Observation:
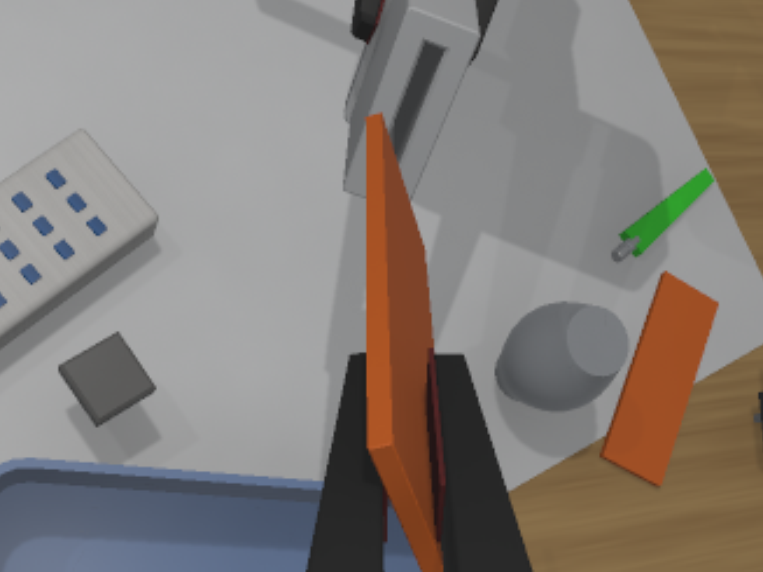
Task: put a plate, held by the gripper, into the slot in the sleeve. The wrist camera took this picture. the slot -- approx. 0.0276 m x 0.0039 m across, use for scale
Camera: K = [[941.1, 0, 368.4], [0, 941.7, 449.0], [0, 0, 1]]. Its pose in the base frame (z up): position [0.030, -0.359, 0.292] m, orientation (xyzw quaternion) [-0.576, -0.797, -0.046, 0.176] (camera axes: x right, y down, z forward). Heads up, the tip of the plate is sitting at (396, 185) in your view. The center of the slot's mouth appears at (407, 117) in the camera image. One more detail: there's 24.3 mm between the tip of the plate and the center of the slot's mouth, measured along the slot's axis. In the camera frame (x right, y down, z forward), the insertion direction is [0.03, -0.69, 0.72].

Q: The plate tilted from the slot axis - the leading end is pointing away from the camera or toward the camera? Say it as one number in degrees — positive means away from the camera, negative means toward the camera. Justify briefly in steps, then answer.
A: If it were straight, the plate would be seen about 28° from end-on
It's seen about 27° from end-on
Its back end leans 28 - 27 = 1° toward the camera, so its leading end points away from the camera
Final answer: 1
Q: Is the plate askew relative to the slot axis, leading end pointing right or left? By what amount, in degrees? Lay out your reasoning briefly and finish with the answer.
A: Leading end at (396, 185)
50 mm back along its center line: (406, 366)
If it were straight, that would be at (392, 370)
The difference has a component of 14.5 px right
At about 7.58 px/mm, that's 14.5 / 7.58 = 1.9 mm
Its back end leans asin(1.9 / 50) = 2° that way, so its leading end points left
Final answer: Left, 2 deg
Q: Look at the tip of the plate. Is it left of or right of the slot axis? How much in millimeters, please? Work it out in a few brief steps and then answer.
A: Leading end at (396, 185), slot at (407, 117)
Gap along the axis ≈ 24.3 mm
Pushed straight in, it lands at (398, 123)
Its miss has a component of 8.8 px left
Scale that way ≈ 5.3 px/mm
Offset = 8.8 / 5.3 = 1.7 mm
Final answer: Left, 1.7 mm
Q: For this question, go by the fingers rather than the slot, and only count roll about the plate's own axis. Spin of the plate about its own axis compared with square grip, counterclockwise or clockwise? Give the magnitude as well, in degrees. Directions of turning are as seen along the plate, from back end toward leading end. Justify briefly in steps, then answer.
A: Across its leading end, its midline runs from (389, 188) to (404, 183)
Square in the fingers, that would run from (389, 185) to (404, 186)
So it's rolled about 18° counterclockwise
Final answer: Counterclockwise, 18 deg
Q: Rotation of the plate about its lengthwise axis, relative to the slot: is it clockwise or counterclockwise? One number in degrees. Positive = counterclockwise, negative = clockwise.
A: 37
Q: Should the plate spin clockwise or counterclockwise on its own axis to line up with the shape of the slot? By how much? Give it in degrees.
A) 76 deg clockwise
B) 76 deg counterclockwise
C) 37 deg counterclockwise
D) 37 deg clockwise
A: D
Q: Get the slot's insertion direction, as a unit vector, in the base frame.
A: [-0.82, 0.00, -0.57]
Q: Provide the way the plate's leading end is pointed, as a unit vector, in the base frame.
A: [-0.80, -0.03, -0.60]
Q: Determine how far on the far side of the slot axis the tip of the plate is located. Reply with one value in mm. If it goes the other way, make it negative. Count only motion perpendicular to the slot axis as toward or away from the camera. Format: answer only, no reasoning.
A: 1.2
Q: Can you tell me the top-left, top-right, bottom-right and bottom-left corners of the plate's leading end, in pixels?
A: (365, 116), (381, 111), (425, 248), (410, 252)
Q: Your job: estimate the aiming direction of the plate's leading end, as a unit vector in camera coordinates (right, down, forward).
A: [0.00, -0.68, 0.73]
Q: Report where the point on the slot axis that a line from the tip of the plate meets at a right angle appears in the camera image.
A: (406, 179)
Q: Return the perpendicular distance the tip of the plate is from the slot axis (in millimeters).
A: 2.0 mm
